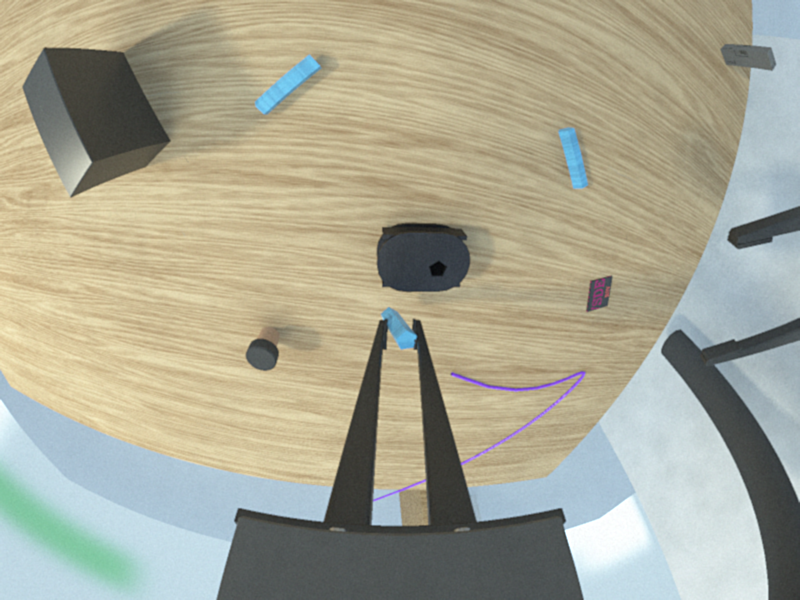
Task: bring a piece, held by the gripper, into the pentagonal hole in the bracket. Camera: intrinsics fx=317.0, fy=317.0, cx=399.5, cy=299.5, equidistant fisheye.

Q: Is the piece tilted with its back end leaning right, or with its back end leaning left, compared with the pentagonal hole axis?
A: Right
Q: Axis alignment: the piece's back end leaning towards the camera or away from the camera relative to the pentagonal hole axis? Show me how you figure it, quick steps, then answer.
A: If it were straight, the piece would be seen about 35° from end-on
It's seen about 24° from end-on
Its back end leans 35 - 24 = 11° towards the camera, so its leading end points away from the camera
Answer: Towards
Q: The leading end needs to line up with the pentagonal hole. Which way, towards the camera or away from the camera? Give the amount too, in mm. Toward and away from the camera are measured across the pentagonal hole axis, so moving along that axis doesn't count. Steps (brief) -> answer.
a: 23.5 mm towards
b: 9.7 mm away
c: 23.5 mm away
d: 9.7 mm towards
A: Leading end at (389, 315), pentagonal hole at (437, 269)
Gap along the axis ≈ 3.2 mm
Pushed straight in, it lands at (389, 312)
Its miss has a component of 31.7 px away from the camera
Scale that way ≈ 1.35 px/mm
Offset = 31.7 / 1.35 = 23.5 mm
Answer: a
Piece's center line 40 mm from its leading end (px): (406, 340)
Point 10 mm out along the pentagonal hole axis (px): (441, 276)
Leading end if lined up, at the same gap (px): (438, 271)
